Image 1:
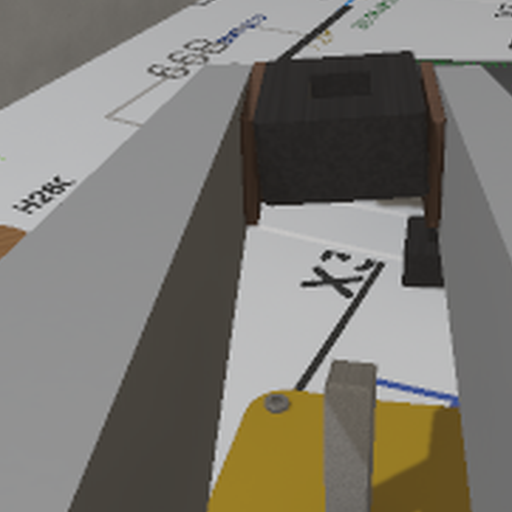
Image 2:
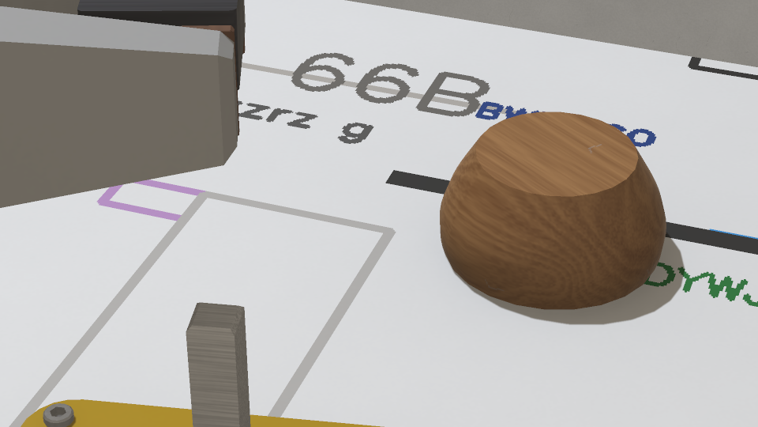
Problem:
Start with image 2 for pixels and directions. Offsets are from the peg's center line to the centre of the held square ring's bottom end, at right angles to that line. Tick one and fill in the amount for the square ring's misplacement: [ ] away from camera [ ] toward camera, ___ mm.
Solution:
Away from camera, 1.3 mm

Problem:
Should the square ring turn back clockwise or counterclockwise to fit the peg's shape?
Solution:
clockwise

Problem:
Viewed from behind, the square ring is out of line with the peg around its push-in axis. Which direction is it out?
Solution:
Counterclockwise

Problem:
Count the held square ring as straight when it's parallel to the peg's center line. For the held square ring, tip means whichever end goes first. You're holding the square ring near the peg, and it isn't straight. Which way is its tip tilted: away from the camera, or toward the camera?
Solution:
toward

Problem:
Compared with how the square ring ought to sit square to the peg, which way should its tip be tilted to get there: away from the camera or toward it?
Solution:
Away from the camera

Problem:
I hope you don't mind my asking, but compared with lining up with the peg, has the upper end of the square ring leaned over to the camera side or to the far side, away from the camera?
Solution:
Far side

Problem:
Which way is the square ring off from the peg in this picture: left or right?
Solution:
left
